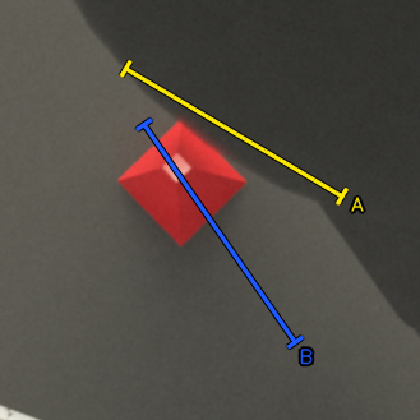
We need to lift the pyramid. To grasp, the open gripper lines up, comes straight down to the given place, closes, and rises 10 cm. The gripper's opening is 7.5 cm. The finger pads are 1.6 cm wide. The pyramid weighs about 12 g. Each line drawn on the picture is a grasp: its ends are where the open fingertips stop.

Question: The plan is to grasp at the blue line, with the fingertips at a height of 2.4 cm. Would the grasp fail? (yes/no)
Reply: no
